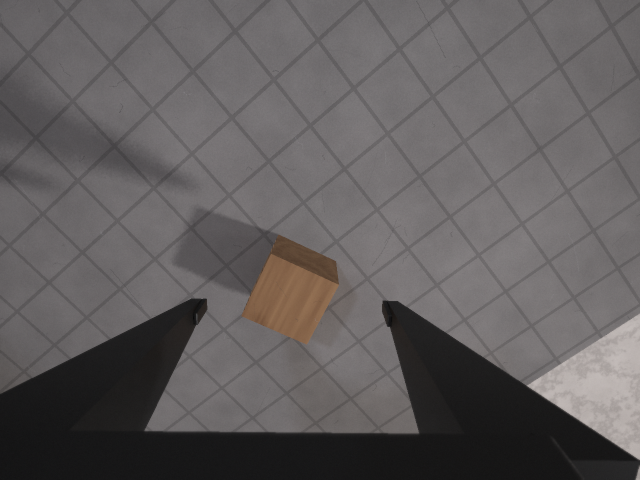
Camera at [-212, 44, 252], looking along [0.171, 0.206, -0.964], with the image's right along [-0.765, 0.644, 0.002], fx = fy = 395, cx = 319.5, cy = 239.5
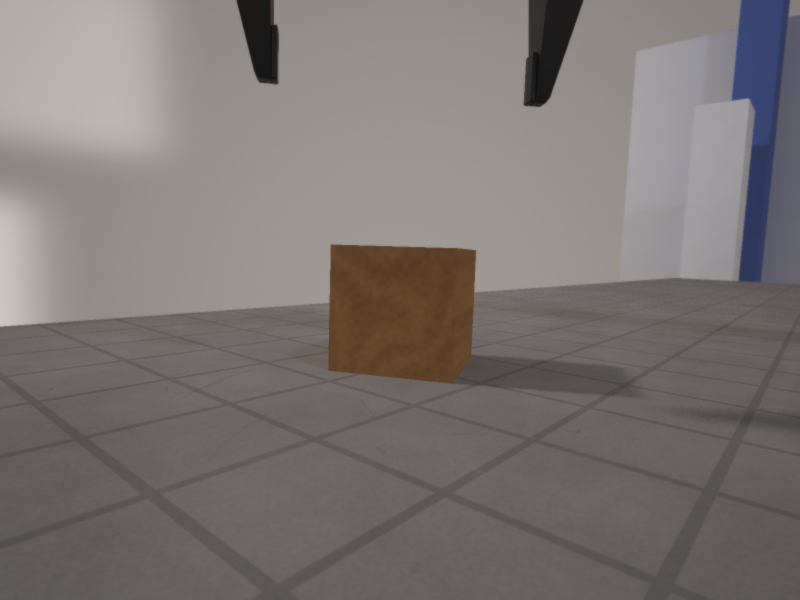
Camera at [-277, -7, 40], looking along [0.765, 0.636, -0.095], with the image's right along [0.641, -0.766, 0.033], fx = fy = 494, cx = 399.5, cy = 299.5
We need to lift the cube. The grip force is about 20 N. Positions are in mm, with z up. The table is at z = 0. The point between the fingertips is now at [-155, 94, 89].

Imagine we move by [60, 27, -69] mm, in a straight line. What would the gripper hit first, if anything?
Nothing

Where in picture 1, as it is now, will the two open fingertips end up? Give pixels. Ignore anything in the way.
[199, 342] and [318, 344]

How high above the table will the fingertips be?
20 mm

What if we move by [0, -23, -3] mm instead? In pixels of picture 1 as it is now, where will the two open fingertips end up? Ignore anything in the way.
[173, 265] and [349, 267]

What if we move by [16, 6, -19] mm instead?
[202, 315] and [357, 316]

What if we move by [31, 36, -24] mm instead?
[224, 366] and [369, 367]

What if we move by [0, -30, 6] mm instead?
[152, 258] and [339, 260]

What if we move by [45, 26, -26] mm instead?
[195, 365] and [338, 367]

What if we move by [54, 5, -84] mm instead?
[189, 304] and [304, 305]

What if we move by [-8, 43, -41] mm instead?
[290, 318] and [427, 319]

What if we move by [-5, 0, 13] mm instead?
[207, 309] and [396, 311]
